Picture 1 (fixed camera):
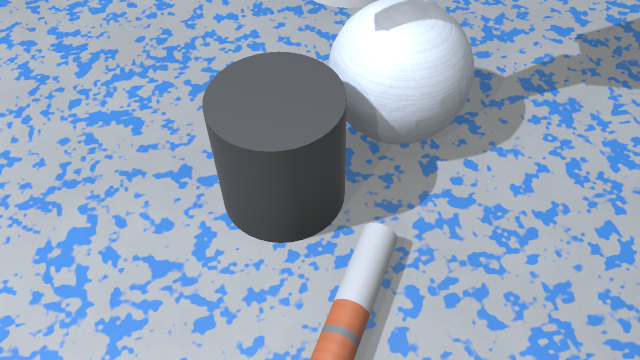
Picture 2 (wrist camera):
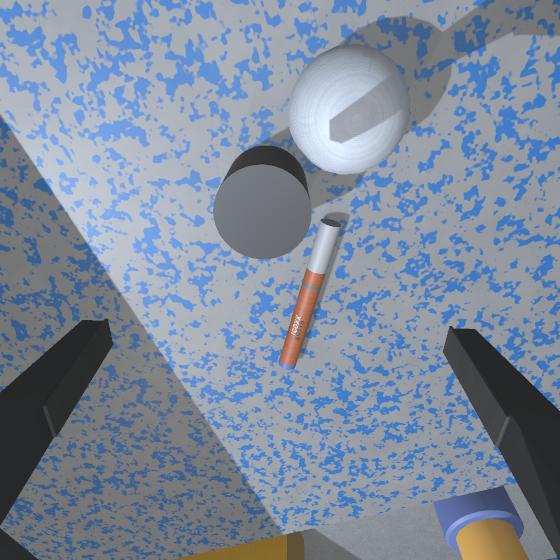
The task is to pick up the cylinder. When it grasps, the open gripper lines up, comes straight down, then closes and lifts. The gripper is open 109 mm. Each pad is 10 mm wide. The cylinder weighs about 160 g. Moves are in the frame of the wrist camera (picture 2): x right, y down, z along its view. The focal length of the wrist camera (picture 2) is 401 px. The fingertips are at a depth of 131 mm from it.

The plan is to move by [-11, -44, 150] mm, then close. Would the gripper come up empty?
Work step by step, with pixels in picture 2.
Open fingertips: [185, 240] and [341, 244]
Their height above the table: 37 mm
Way in: clear.
The fingers overlap it by 26 mm from their tips.
They meet a corner or a slope.
That's too steep for friction to hold.
Answer: Yes
